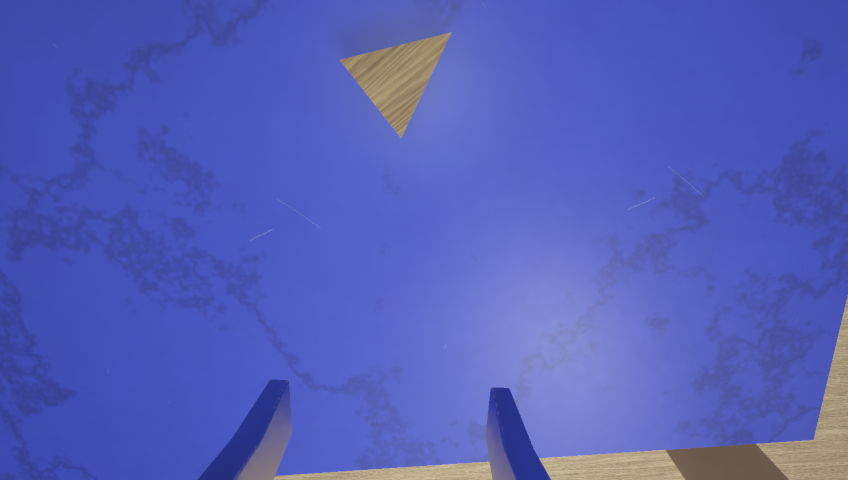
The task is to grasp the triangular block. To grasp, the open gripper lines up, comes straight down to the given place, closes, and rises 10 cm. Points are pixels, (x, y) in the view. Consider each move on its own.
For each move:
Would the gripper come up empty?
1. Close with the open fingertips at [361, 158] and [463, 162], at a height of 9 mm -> Yes
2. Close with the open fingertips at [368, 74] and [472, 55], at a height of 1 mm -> Yes
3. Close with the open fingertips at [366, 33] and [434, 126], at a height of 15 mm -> No
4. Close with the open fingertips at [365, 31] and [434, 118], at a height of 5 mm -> No
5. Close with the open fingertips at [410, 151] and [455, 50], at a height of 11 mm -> Yes
